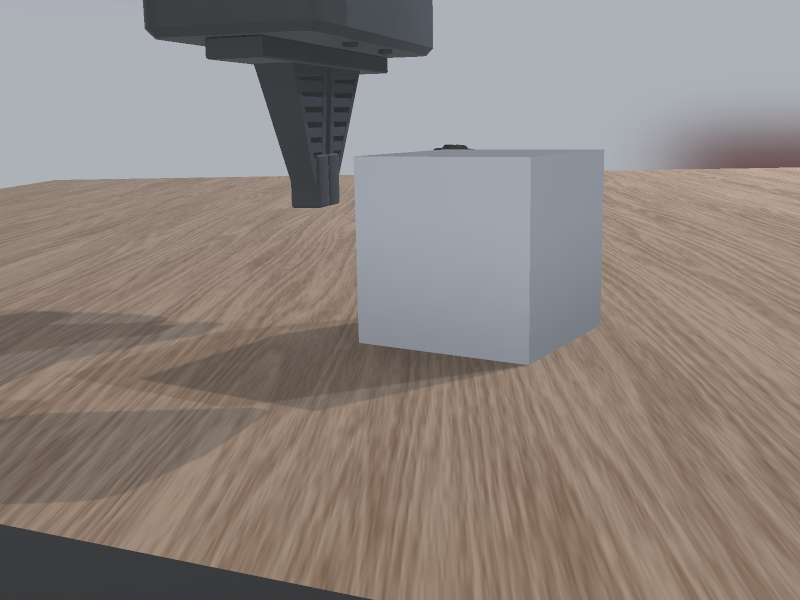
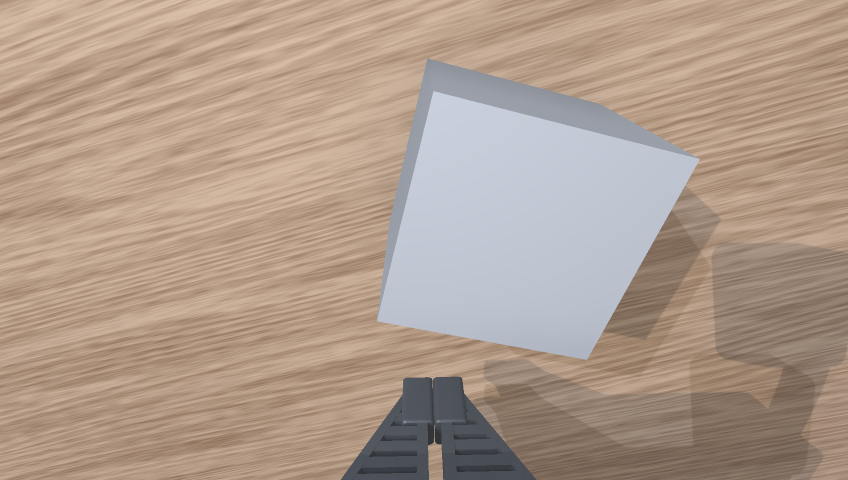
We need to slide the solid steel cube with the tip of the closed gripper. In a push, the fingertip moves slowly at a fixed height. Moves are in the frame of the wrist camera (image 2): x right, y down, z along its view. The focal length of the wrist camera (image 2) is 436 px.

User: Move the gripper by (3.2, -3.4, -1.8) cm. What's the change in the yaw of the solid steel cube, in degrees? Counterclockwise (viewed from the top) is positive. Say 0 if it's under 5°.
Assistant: 19

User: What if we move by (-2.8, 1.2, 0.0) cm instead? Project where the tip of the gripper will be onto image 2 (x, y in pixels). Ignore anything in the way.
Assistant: (345, 425)

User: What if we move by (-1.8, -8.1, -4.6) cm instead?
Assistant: (356, 85)
